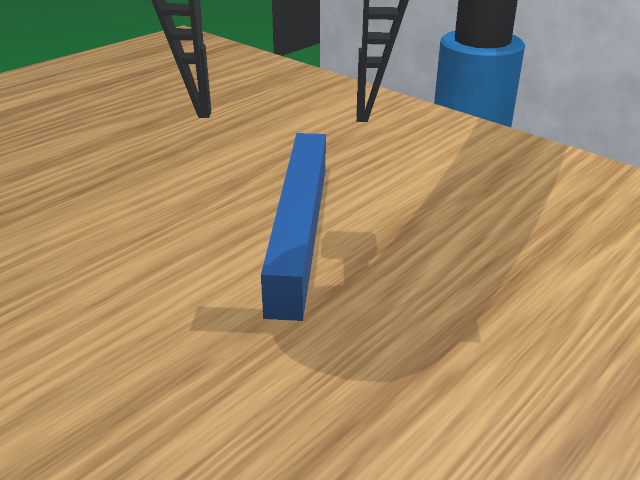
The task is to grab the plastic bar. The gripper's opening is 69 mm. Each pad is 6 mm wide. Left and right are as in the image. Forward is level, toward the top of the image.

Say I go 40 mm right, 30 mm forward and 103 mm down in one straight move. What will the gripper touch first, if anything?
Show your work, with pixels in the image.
Path of the gripper's tip: [283, 117] to [357, 260]
Height above the table: 115 mm to 12 mm
After 95 mm, a finger hits the plastic bar at [284, 240].
Answer: The plastic bar
